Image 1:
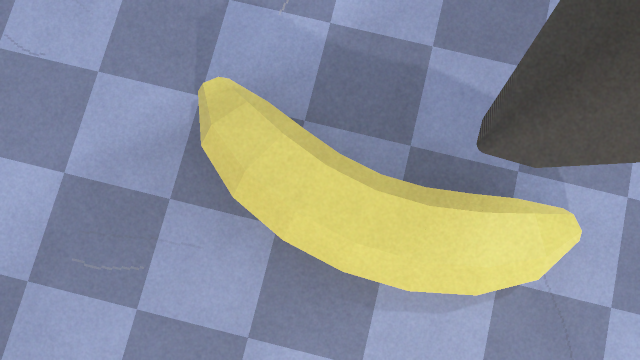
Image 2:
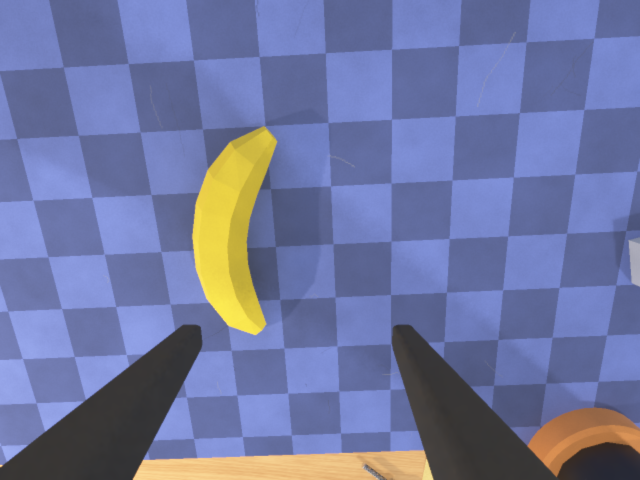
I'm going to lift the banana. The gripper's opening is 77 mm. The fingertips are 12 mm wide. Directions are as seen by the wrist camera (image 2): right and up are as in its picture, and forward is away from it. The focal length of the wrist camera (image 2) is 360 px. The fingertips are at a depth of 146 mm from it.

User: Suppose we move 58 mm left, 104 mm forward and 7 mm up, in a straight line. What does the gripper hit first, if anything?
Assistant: The table

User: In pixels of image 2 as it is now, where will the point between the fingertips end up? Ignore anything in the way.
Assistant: [222, 285]

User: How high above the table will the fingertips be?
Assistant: -6 mm

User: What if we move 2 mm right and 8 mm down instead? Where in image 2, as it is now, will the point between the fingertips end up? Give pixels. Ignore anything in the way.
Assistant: [302, 356]

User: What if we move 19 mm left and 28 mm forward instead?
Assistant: [261, 320]
